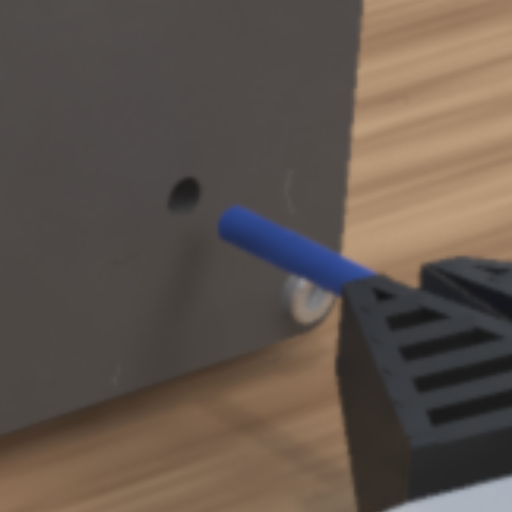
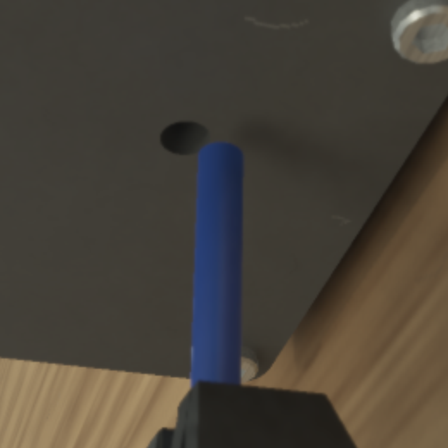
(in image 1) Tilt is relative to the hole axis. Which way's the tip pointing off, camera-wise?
Away from the camera.
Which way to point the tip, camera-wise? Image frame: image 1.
Toward the camera.
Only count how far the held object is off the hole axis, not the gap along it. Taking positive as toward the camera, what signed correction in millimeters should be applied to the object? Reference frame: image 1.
+3.9 mm
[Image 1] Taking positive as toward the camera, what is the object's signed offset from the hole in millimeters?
-3.9 mm
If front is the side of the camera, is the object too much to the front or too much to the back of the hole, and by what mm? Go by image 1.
Too much to the back, 3.9 mm.
